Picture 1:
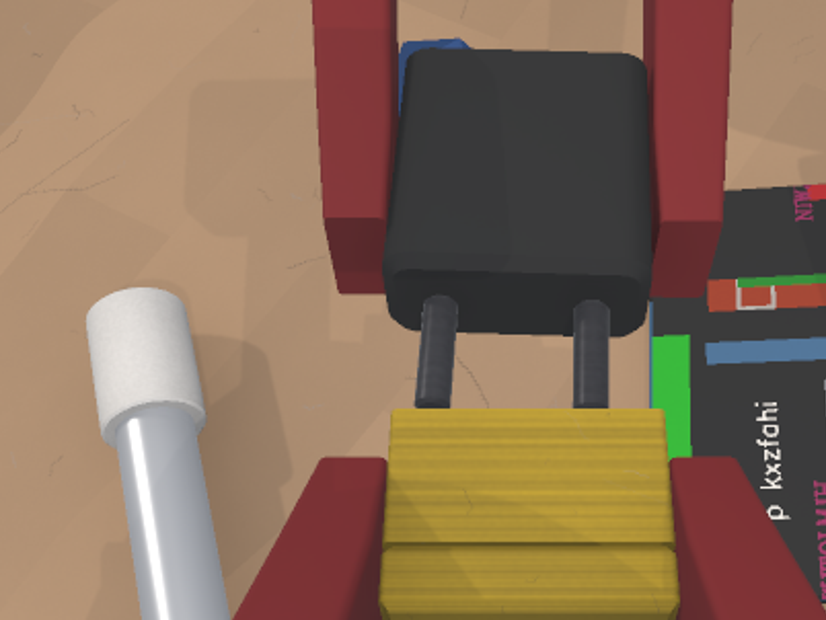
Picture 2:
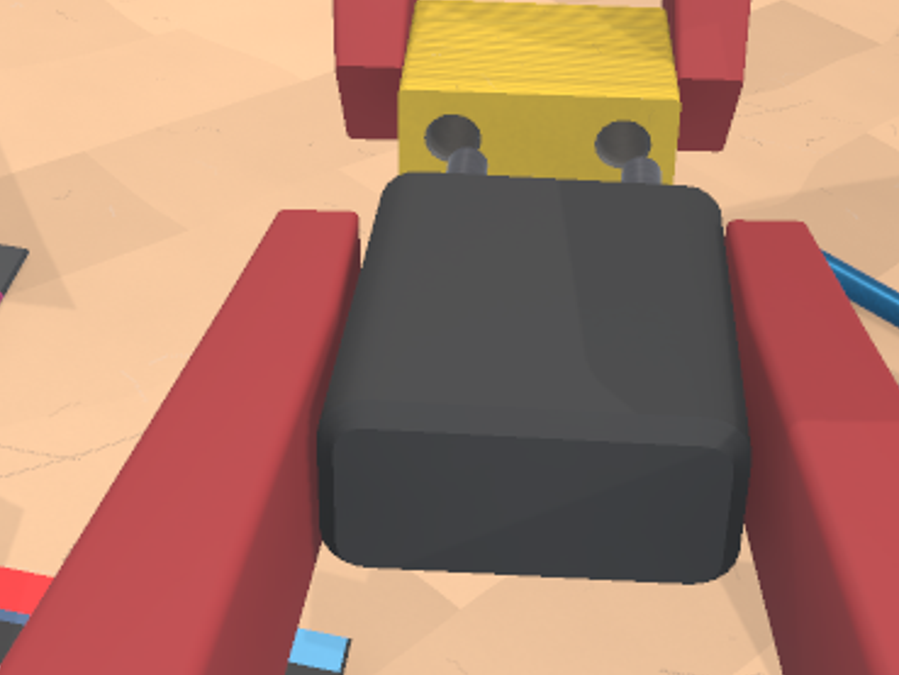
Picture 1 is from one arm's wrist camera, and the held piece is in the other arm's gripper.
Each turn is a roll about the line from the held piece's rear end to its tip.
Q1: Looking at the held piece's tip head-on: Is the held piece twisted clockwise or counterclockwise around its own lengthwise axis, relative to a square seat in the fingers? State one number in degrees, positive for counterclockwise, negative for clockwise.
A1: +1
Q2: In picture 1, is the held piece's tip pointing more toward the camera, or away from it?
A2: toward
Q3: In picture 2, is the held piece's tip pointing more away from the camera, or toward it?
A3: away
